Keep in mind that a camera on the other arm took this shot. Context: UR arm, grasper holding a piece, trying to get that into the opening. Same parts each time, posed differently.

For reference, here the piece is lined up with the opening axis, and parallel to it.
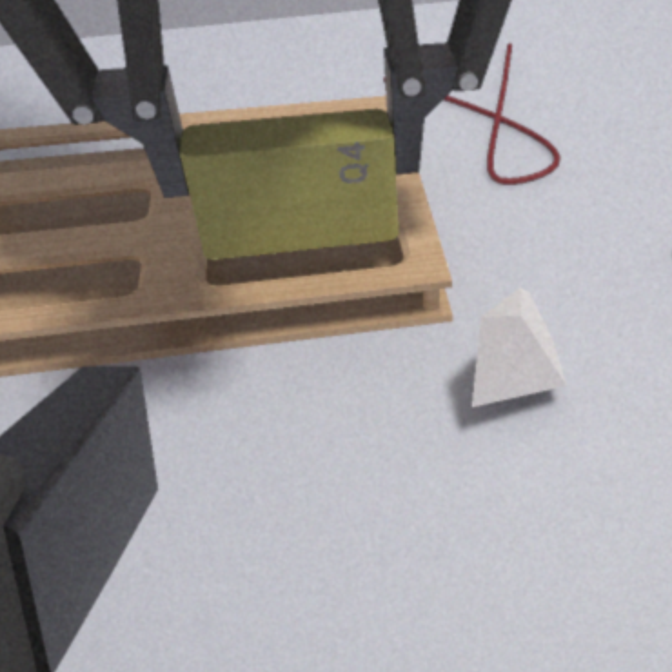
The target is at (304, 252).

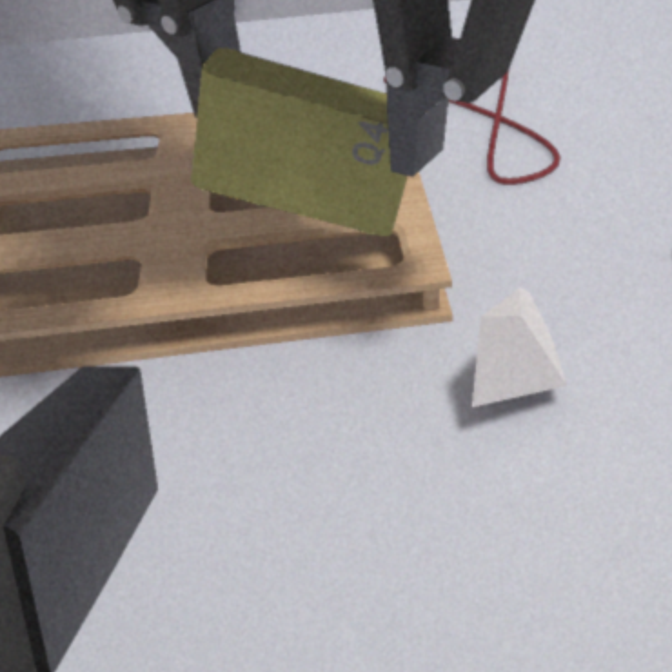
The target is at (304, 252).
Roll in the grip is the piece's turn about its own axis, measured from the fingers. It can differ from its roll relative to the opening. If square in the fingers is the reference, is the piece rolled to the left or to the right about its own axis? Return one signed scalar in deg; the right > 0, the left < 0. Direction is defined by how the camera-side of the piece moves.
26

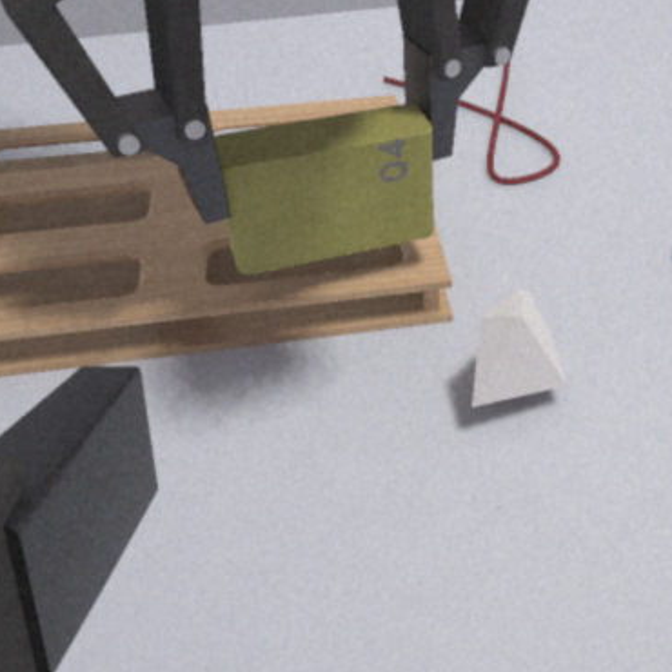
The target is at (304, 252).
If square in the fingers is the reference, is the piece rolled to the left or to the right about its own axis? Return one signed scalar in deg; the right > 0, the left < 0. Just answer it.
-9
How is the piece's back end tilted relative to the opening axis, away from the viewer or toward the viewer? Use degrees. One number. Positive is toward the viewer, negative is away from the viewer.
0

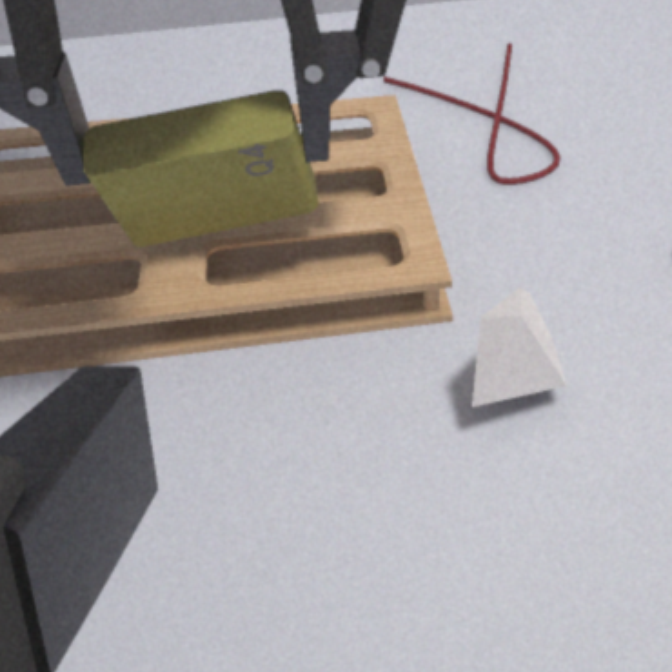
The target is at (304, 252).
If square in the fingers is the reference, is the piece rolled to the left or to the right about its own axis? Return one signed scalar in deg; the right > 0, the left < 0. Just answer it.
1
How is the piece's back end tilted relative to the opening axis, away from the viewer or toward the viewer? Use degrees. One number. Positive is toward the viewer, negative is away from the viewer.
19
